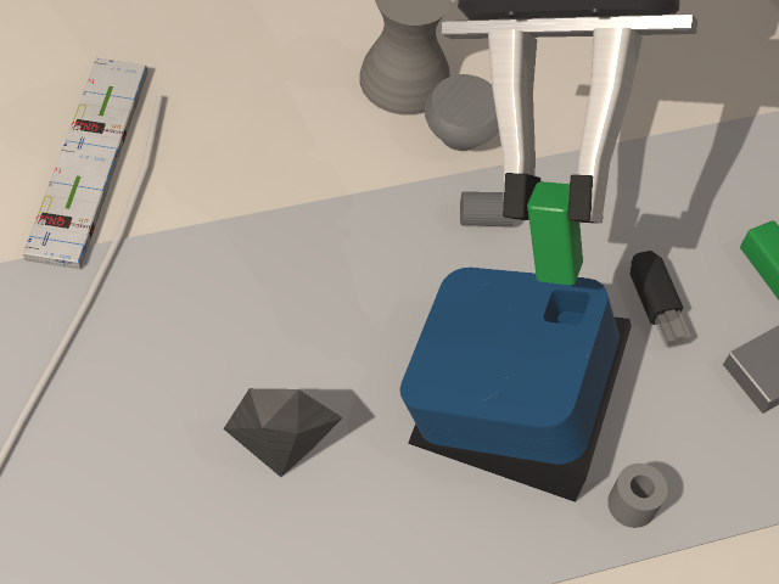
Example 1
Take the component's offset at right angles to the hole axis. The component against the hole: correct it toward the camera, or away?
away
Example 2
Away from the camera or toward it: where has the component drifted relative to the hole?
Toward it
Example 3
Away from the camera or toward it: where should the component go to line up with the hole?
Away from it
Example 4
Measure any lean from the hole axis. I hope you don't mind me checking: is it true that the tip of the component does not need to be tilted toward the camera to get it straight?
Yes
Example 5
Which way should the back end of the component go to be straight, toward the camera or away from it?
Toward the camera, by 6°.
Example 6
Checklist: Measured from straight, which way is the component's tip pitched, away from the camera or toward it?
The tip is pitched 6° toward the camera.
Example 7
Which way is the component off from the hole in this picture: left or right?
right
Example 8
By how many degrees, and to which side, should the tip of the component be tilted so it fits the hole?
9° to the right
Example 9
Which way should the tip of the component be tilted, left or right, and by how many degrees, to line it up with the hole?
Right, 9 degrees
